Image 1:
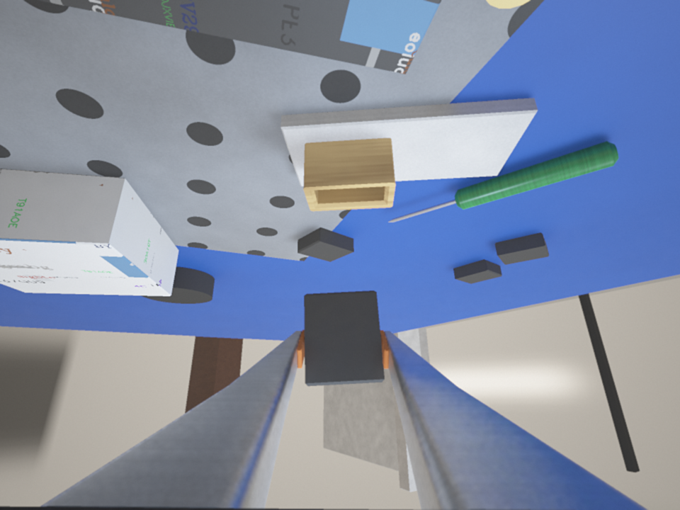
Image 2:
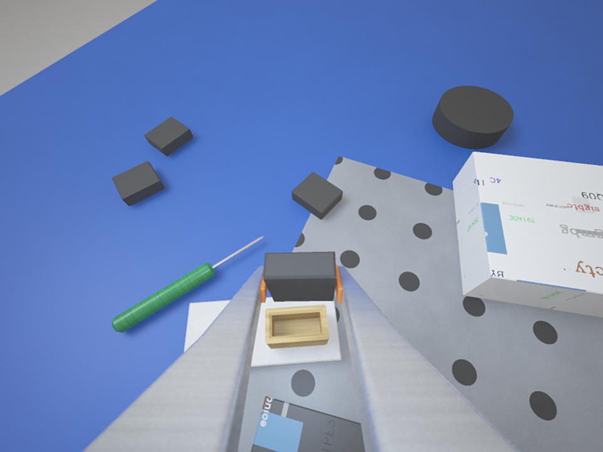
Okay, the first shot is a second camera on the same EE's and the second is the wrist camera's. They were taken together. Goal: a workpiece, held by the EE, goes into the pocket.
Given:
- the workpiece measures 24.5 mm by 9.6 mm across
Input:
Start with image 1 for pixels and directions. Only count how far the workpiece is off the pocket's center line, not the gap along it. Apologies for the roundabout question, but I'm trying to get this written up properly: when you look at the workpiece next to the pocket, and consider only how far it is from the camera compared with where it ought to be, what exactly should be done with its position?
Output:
Move it closer to the camera
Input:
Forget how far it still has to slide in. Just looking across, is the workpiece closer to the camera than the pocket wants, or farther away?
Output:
farther away
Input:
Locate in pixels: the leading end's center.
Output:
[340, 294]
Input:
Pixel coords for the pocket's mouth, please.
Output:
[350, 198]
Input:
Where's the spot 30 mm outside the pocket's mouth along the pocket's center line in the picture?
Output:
[352, 275]
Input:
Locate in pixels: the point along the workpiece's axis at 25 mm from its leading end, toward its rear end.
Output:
[344, 370]
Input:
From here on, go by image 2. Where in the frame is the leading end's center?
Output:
[303, 290]
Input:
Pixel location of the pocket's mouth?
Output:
[296, 323]
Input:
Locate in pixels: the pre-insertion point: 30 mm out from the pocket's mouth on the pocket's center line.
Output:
[294, 308]
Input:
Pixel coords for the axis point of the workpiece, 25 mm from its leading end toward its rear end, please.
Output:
[300, 268]
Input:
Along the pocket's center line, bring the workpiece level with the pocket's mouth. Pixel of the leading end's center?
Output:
[304, 311]
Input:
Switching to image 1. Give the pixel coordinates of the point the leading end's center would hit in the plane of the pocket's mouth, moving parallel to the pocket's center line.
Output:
[338, 206]
